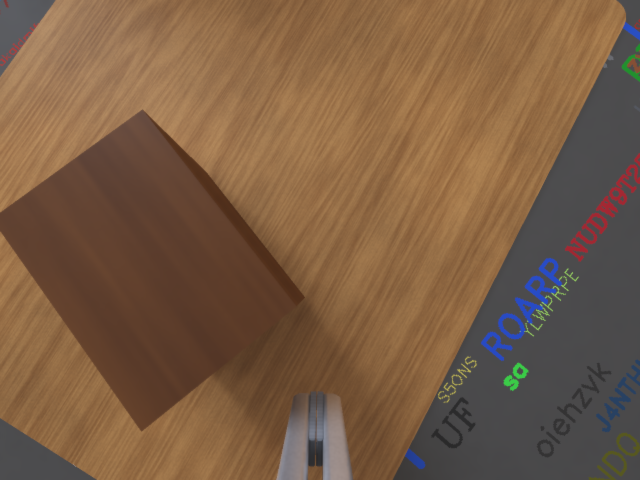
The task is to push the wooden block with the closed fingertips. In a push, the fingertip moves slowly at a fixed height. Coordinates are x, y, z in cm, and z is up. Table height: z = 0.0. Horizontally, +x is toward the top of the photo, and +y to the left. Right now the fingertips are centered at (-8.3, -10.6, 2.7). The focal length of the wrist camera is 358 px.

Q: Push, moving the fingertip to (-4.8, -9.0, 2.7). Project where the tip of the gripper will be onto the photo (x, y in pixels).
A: (266, 284)

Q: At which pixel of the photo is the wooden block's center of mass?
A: (182, 266)

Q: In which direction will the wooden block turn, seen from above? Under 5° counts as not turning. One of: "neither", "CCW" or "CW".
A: CCW
